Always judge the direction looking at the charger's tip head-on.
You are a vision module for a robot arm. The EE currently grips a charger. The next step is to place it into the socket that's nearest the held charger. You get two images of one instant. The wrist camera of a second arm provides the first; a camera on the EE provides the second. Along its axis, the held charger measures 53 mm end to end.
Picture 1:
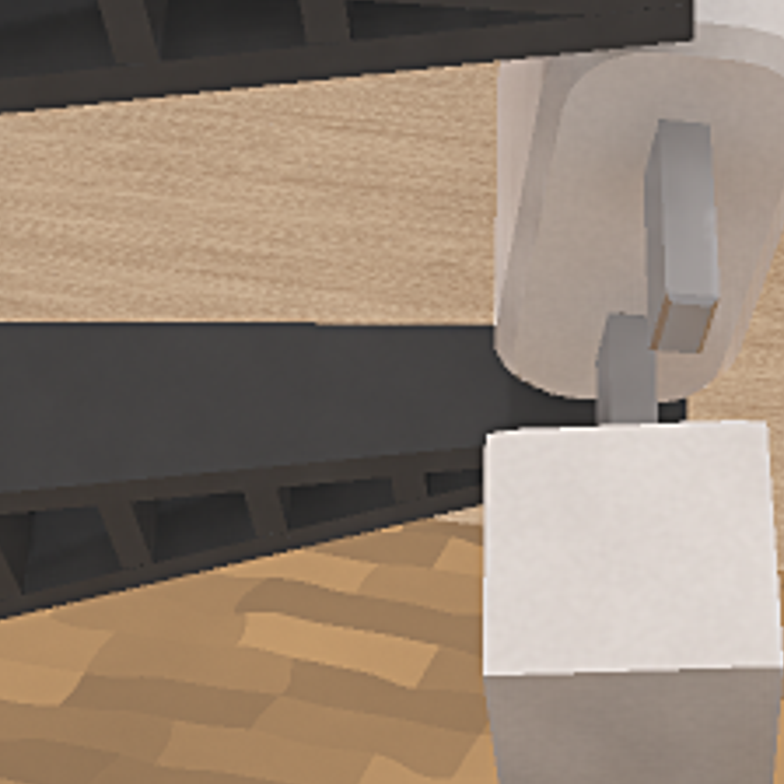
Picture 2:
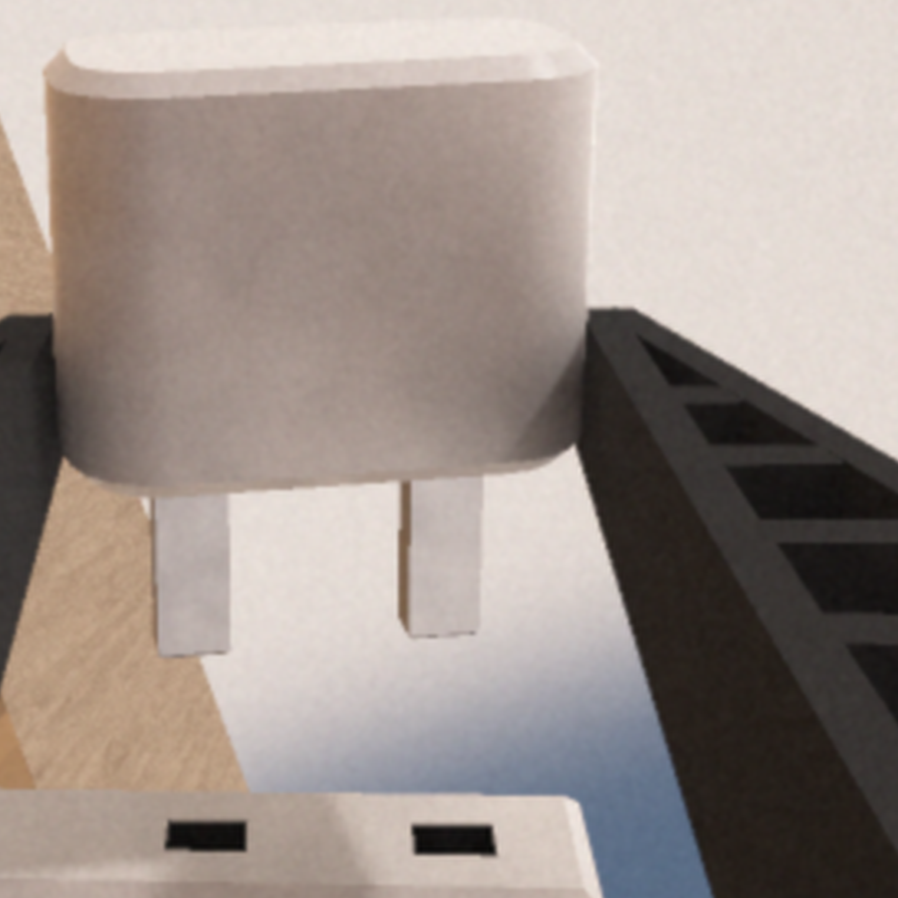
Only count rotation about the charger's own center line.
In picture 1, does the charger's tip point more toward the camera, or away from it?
Toward

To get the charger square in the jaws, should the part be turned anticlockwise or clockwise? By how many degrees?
12° anticlockwise

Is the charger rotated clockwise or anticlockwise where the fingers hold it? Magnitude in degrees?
12° clockwise
